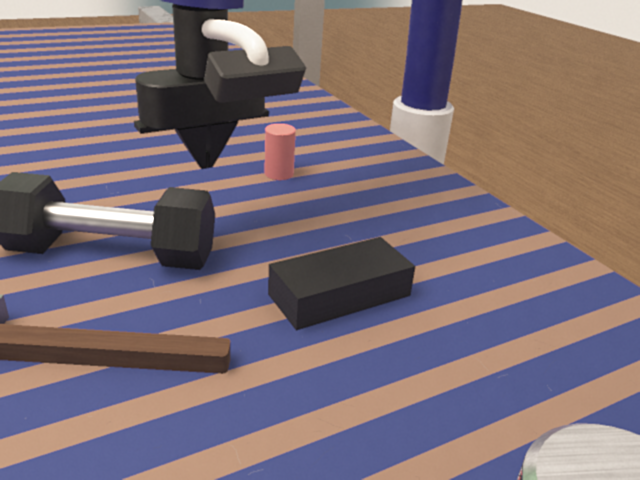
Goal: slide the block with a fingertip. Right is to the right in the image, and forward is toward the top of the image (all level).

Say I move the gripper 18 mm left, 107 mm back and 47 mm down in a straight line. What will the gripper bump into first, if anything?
The dumbbell
